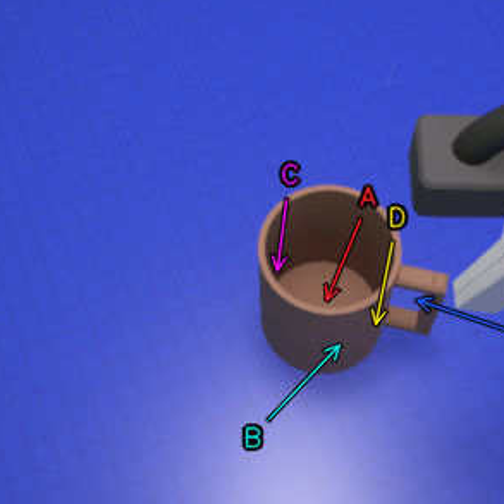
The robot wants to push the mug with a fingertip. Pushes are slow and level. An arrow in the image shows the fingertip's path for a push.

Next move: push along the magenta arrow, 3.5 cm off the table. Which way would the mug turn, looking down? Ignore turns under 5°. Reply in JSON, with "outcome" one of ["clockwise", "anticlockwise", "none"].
{"outcome": "anticlockwise"}
